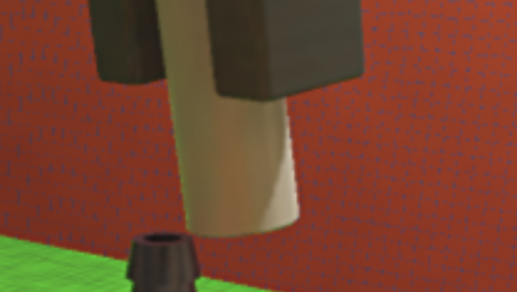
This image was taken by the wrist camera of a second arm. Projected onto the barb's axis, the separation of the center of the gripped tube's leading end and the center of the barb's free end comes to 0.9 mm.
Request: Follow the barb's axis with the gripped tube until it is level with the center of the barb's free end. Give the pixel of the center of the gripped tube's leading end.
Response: (243, 231)
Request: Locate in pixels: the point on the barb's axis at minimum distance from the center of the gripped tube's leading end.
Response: (162, 230)
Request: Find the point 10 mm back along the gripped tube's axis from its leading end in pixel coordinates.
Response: (233, 142)
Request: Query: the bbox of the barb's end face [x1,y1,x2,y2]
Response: [132, 231, 193, 245]
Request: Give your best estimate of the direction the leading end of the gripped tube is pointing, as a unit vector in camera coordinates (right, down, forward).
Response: [0.14, 0.96, 0.24]
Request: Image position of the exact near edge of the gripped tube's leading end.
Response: (245, 236)
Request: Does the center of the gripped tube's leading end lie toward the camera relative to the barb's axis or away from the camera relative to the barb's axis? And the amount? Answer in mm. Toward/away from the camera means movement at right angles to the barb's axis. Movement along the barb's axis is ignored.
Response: Away, 3.4 mm
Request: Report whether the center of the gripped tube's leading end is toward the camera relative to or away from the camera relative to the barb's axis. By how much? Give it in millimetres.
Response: Away, 3.4 mm
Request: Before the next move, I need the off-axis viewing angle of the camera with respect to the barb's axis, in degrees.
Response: 77 degrees
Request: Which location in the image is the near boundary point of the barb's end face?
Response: (161, 245)
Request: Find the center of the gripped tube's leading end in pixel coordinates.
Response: (243, 223)
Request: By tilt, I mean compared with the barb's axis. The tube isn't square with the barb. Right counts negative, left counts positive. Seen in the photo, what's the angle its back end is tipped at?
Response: 7°
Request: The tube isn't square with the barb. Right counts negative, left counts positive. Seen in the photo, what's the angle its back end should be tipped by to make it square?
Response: -7°
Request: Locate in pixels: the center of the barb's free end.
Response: (162, 238)
